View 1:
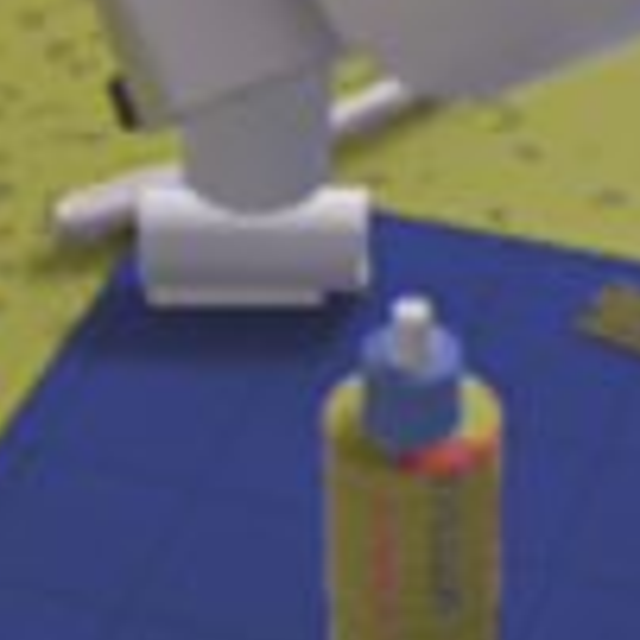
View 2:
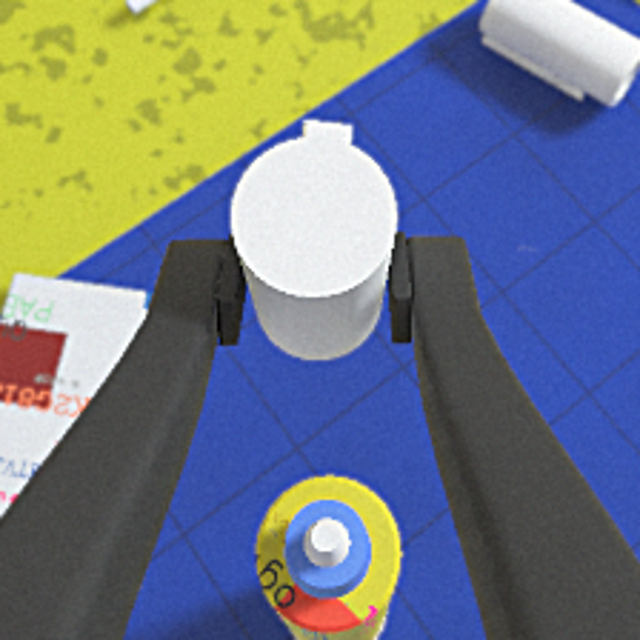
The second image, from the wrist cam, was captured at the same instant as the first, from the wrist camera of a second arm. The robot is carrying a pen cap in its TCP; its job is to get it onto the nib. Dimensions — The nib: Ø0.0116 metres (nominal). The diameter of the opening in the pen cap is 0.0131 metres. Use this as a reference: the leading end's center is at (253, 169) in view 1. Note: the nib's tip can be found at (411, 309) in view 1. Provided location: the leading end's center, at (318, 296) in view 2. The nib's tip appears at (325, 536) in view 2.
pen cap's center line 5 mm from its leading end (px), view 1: (254, 135)
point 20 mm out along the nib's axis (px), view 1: (411, 154)
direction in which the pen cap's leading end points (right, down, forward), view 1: [-0.02, 0.75, 0.66]
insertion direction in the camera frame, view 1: [0.04, 0.80, 0.60]
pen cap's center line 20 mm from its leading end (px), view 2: (316, 258)
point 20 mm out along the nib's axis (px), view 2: (321, 511)
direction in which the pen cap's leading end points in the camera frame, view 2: [-0.01, 0.40, 0.92]
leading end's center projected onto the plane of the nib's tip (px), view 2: (318, 300)
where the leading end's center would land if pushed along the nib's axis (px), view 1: (254, 182)

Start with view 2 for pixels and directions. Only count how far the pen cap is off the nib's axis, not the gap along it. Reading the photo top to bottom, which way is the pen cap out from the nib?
Toward the top

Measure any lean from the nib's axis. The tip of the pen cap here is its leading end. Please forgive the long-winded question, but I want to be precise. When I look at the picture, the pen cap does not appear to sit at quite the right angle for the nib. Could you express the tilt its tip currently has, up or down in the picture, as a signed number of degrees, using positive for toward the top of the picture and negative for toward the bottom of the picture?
+6°

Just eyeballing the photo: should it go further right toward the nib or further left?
It should go further right.

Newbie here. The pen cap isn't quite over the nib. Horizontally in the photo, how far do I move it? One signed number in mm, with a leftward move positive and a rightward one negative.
-1.2 mm
